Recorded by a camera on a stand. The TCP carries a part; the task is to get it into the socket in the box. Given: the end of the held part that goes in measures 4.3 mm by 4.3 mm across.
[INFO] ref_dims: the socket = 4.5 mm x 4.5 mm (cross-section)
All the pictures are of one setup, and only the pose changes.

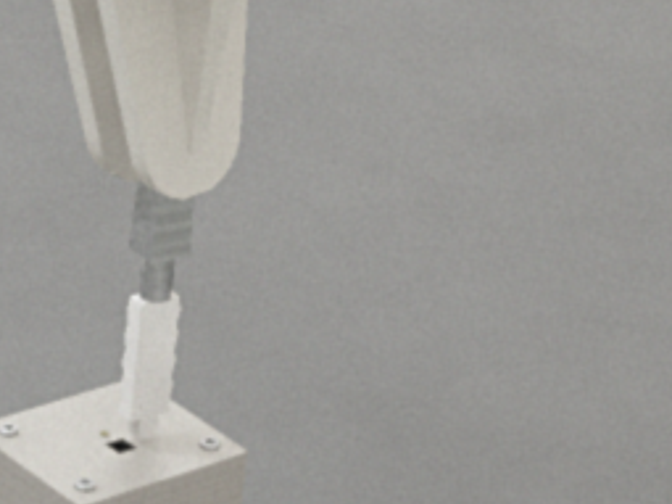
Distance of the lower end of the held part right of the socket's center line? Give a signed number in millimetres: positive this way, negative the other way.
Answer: 4.0
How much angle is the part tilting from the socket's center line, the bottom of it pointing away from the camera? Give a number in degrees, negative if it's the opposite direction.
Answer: 0
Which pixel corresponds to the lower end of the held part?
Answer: [141, 434]
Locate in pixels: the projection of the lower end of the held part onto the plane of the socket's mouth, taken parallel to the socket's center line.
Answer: [141, 439]
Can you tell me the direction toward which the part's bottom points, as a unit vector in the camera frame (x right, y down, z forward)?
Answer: [-0.09, 0.88, 0.47]
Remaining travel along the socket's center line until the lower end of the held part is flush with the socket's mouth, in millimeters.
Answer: 1.4 mm

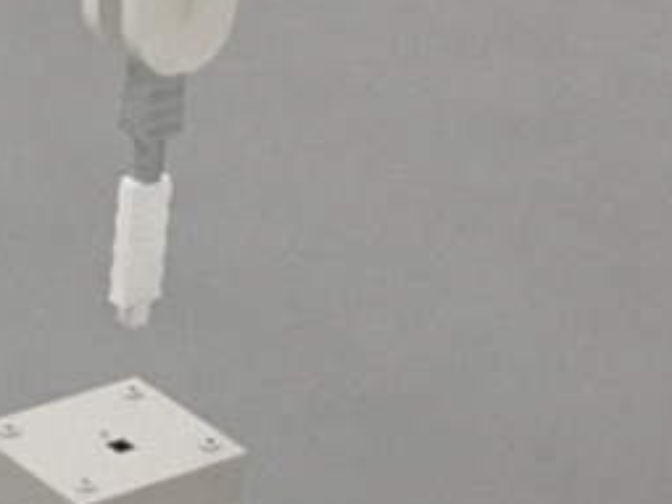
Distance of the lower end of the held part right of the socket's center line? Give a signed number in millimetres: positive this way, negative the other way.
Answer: 0.0
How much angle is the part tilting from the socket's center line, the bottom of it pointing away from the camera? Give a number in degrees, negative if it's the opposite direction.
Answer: 0
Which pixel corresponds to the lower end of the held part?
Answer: [132, 321]
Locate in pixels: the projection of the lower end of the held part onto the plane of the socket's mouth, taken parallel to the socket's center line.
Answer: [120, 445]
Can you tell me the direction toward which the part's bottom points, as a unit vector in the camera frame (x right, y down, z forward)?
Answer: [-0.09, 0.88, 0.47]
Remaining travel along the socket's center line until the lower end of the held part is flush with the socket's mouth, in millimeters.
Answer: 28.5 mm

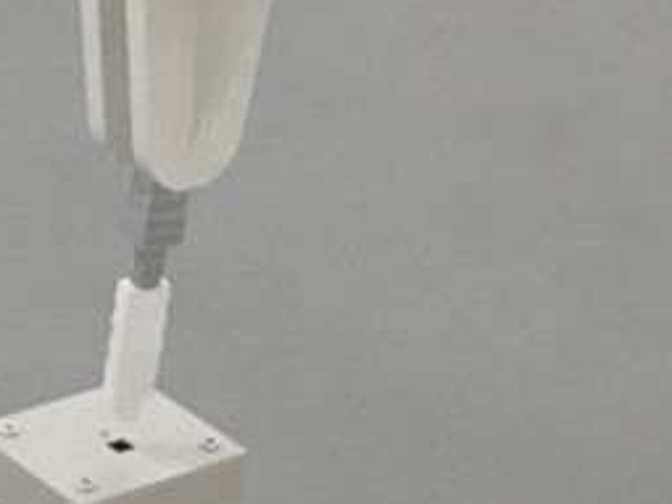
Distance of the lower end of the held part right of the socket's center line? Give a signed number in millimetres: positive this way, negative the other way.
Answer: 0.1
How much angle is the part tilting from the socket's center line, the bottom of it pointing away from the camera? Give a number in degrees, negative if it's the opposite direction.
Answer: 3
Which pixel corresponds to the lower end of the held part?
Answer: [123, 416]
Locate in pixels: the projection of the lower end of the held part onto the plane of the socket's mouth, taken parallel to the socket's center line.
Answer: [121, 445]
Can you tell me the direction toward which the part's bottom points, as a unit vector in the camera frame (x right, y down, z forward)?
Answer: [-0.14, 0.85, 0.51]
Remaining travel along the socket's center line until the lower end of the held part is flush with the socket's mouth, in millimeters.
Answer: 6.9 mm

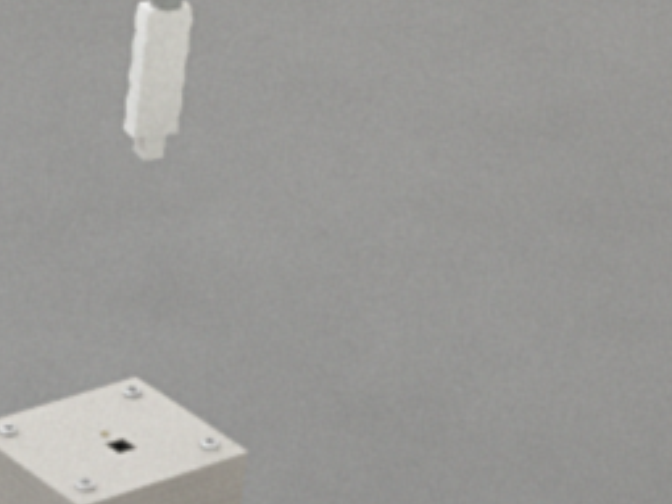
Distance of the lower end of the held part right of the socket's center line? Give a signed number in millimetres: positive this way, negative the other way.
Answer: -0.1
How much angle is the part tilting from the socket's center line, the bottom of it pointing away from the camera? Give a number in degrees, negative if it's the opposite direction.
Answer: 2
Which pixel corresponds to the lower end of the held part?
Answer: [147, 154]
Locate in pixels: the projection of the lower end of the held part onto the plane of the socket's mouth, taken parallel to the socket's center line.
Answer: [120, 451]
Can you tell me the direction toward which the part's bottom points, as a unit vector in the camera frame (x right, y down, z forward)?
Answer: [-0.11, 0.86, 0.49]
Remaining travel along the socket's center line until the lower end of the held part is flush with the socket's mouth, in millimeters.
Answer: 65.7 mm

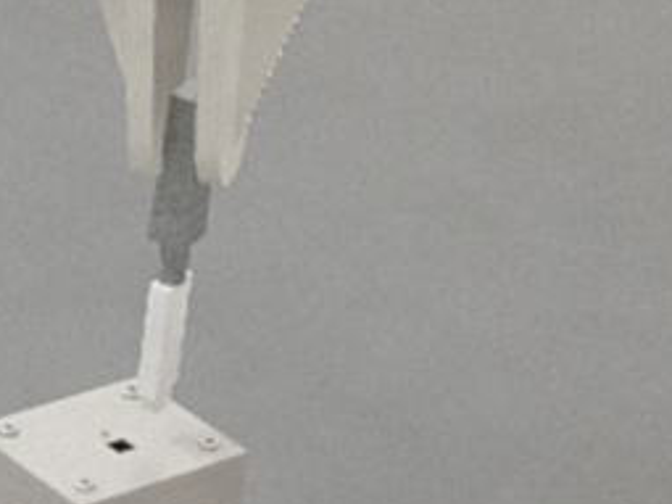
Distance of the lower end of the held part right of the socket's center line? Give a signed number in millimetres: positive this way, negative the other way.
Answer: 6.0
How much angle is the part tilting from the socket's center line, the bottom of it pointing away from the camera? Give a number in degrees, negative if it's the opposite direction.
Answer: 7
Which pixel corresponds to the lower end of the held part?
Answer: [154, 406]
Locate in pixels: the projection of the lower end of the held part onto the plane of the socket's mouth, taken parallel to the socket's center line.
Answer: [151, 437]
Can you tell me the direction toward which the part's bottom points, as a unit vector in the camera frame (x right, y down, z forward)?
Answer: [-0.11, 0.81, 0.57]
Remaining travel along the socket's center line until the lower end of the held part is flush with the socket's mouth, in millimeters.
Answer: 7.2 mm

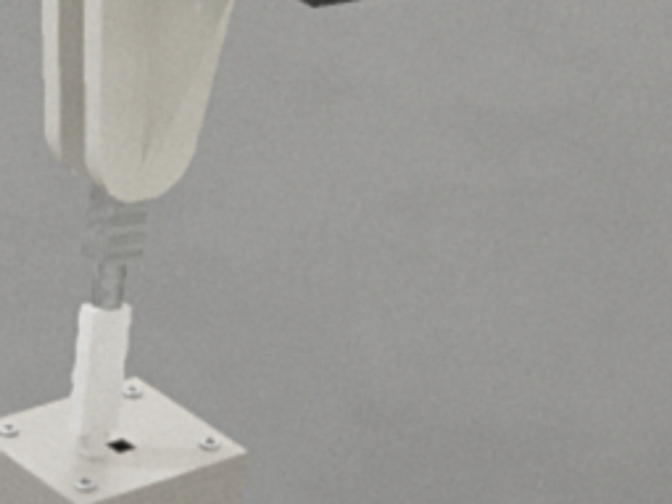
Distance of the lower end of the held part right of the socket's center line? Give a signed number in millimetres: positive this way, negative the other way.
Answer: -6.1
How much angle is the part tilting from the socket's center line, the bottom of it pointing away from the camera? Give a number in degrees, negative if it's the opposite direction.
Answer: -8
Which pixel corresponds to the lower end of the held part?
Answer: [89, 452]
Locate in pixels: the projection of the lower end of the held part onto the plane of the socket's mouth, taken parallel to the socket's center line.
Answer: [89, 454]
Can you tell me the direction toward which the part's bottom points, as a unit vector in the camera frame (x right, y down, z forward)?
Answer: [-0.11, 0.93, 0.34]
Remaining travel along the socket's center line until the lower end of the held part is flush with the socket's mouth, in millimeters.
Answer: 0.6 mm

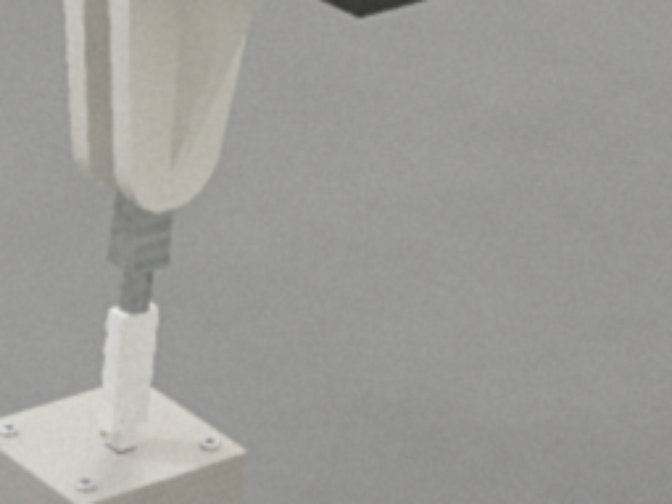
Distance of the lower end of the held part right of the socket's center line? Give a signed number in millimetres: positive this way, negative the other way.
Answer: 0.0
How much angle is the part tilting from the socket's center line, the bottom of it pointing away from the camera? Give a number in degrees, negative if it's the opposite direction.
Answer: 0
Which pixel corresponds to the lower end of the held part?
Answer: [120, 445]
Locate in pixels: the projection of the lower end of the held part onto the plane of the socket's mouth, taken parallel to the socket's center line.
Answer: [120, 445]
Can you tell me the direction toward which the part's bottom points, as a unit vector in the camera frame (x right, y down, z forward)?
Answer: [-0.09, 0.88, 0.47]
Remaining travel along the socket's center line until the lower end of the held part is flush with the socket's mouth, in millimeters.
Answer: 0.2 mm

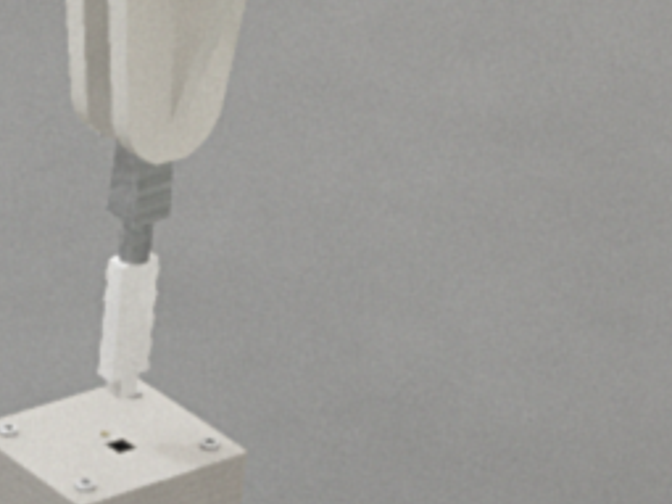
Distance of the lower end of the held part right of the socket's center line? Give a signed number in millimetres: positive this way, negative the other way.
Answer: -0.9
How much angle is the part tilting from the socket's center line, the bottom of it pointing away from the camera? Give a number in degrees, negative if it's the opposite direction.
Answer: 4
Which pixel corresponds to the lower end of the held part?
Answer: [121, 392]
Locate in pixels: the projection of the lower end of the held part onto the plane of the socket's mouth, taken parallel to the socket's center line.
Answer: [116, 443]
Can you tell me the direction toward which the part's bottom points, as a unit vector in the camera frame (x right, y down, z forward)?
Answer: [-0.09, 0.85, 0.52]
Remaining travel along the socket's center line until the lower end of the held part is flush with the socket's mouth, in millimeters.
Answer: 11.7 mm
